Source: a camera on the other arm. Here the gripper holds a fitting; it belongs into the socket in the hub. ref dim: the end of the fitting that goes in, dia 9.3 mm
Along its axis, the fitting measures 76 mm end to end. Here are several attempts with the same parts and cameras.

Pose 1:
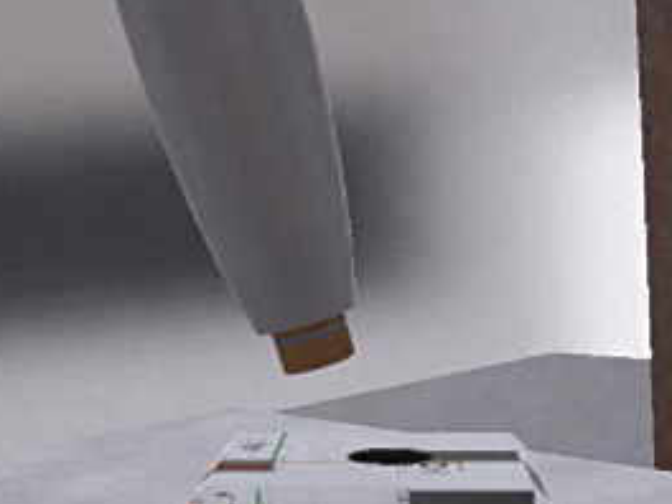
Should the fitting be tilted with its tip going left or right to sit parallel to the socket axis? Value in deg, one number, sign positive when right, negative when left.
-16
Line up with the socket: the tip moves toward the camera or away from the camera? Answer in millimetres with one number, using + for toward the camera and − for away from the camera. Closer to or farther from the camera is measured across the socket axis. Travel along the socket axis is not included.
-1.0
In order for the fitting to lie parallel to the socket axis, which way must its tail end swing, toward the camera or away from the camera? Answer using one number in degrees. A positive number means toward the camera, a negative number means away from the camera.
-1
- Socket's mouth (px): [390, 456]
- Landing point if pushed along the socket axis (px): [321, 458]

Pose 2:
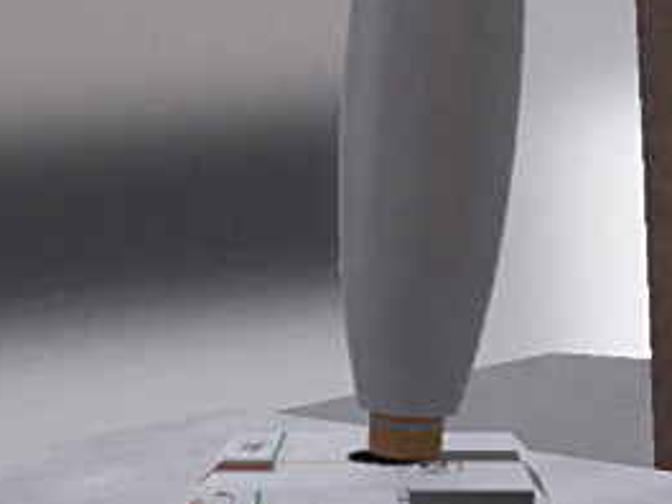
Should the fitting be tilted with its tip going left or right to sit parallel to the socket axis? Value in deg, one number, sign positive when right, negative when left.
4
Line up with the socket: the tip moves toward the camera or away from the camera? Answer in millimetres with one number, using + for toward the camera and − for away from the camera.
-2.1
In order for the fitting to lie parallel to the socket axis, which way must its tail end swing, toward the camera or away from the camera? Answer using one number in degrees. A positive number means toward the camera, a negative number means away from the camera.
-2
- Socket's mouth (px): [390, 456]
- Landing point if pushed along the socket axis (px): [404, 459]

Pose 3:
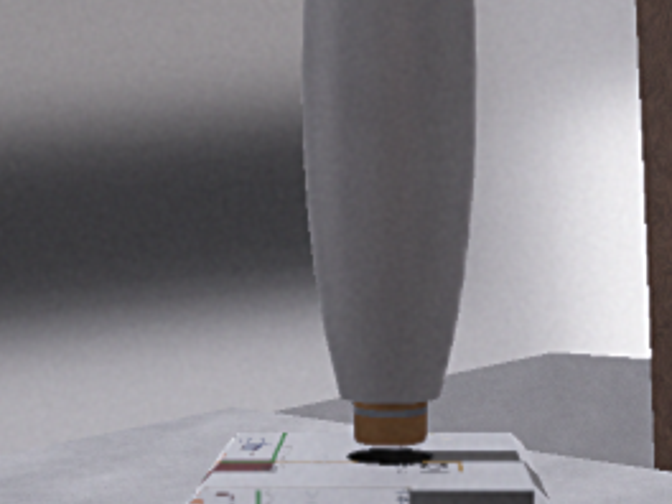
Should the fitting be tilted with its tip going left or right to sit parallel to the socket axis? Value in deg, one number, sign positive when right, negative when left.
0
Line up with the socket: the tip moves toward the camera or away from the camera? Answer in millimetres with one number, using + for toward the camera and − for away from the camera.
0.0
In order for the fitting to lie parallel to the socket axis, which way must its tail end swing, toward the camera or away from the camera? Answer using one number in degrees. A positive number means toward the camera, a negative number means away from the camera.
0
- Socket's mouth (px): [390, 456]
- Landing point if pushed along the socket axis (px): [390, 456]

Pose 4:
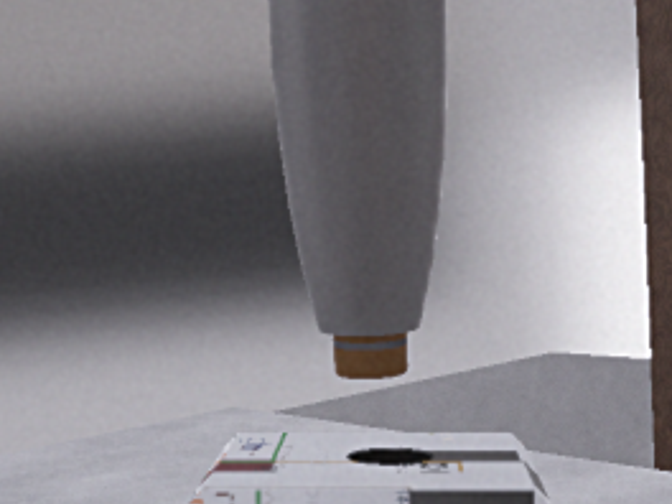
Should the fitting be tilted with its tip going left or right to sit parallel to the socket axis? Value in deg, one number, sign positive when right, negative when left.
-2
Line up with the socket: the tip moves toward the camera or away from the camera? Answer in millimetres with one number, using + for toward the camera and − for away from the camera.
2.2
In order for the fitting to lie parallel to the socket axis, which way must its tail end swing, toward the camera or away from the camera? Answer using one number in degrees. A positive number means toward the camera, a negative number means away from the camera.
-3
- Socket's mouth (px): [390, 456]
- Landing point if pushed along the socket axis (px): [371, 452]

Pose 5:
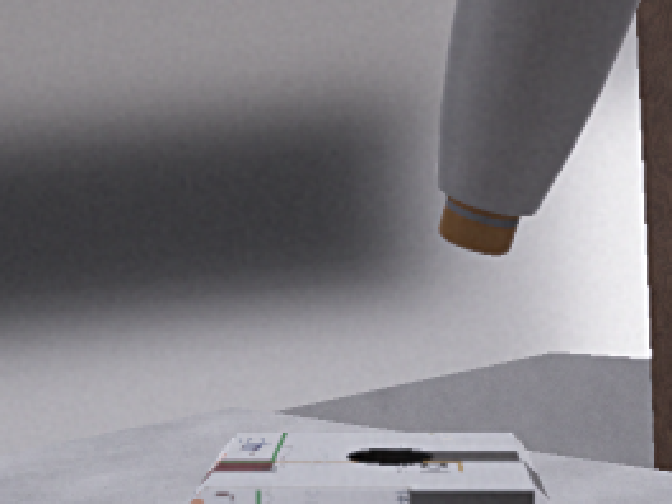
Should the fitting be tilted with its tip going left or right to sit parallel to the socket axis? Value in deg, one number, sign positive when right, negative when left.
15
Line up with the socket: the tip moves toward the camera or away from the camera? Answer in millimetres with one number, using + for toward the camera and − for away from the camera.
2.2
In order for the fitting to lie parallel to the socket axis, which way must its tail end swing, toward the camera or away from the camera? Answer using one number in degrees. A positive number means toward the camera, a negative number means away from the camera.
-15
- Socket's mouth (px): [390, 456]
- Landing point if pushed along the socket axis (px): [470, 453]

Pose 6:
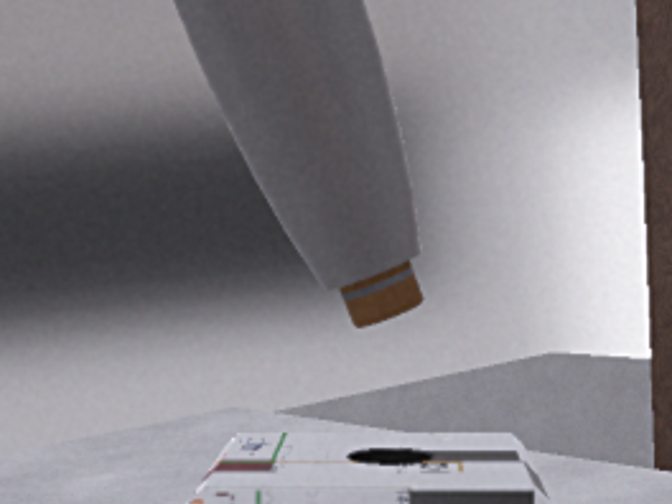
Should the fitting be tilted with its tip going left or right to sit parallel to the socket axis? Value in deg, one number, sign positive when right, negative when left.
-21
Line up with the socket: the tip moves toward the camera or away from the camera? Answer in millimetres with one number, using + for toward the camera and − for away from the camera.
0.1
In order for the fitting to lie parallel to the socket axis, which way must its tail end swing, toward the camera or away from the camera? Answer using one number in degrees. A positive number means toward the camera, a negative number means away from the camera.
-2
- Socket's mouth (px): [390, 456]
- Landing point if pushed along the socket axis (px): [389, 456]

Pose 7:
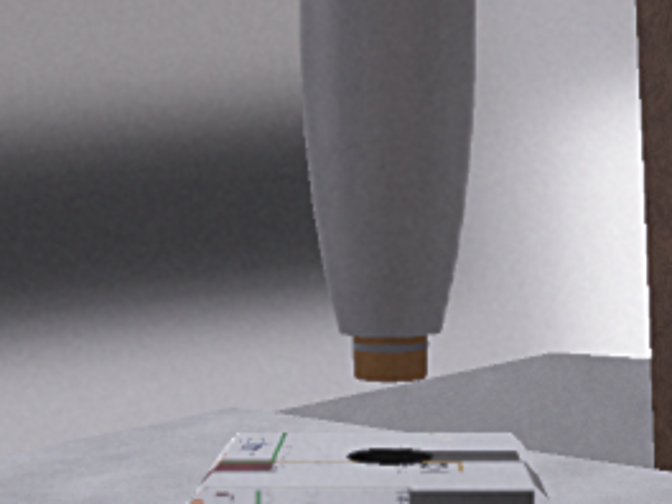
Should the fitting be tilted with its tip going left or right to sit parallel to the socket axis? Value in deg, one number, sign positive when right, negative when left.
0
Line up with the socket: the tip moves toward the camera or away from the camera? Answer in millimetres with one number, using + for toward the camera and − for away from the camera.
-0.4
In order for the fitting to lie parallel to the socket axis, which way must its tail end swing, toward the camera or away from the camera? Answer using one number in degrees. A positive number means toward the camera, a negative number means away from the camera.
0
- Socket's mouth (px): [390, 456]
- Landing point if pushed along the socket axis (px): [391, 456]

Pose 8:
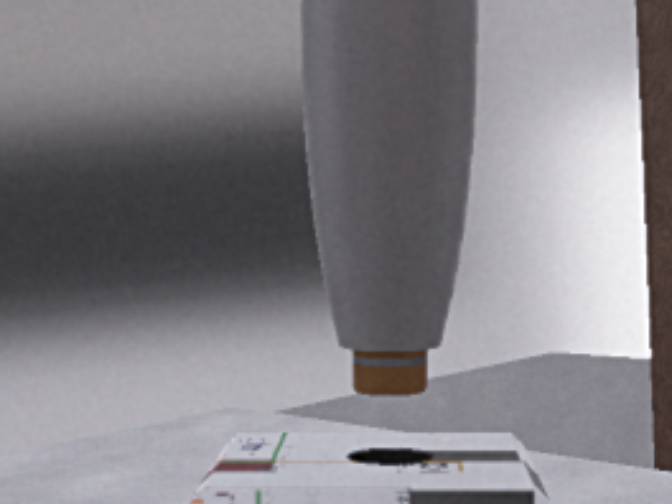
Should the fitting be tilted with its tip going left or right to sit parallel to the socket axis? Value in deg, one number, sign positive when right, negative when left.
0
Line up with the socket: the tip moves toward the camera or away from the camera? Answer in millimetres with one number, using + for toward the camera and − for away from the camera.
-0.2
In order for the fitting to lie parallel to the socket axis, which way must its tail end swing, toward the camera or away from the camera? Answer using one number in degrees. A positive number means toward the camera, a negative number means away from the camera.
0
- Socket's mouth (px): [390, 456]
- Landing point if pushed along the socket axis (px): [390, 456]
